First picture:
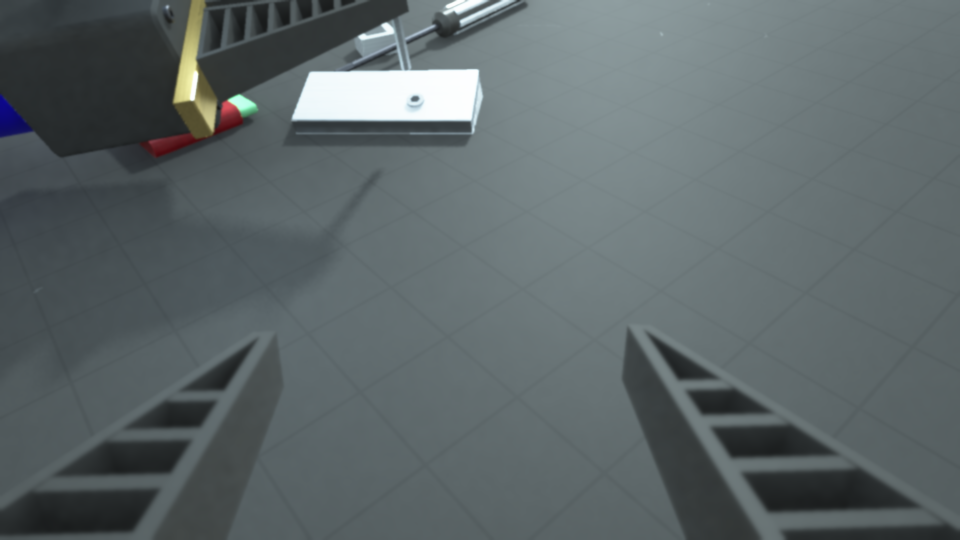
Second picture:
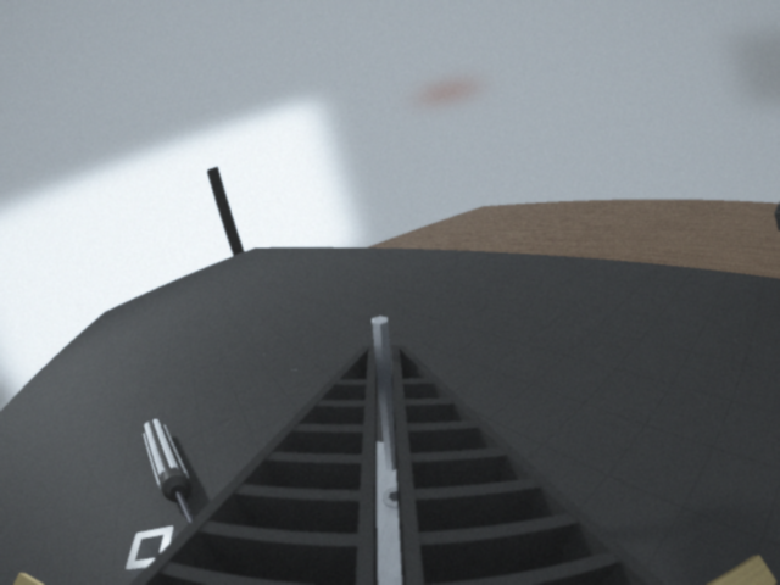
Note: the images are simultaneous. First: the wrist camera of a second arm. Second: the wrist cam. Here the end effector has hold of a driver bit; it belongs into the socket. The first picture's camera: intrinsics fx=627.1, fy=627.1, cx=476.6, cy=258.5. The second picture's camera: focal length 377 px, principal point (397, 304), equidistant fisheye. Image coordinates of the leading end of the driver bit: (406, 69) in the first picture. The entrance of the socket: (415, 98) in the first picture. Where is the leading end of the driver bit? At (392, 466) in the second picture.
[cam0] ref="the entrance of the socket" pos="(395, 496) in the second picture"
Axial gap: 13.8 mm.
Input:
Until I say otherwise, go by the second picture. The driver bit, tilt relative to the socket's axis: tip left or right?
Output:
right

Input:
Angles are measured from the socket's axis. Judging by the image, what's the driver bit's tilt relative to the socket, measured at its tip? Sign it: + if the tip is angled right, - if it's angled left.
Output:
3.0°

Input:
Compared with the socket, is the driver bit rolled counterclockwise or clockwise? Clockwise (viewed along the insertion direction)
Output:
counterclockwise

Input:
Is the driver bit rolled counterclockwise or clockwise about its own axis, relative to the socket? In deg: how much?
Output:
counterclockwise, 15.3°

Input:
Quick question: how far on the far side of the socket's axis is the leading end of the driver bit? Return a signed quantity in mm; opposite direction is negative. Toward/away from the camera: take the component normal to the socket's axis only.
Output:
-0.8
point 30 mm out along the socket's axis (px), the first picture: (400, 32)
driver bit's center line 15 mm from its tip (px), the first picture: (399, 33)
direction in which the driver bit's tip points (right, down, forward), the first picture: [0.09, 0.62, 0.78]
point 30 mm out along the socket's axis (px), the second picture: (395, 418)
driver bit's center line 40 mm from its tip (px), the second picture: (380, 330)
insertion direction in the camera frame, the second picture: [0.00, 0.92, 0.38]
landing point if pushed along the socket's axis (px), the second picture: (392, 498)
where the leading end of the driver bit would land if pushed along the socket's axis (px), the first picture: (413, 97)
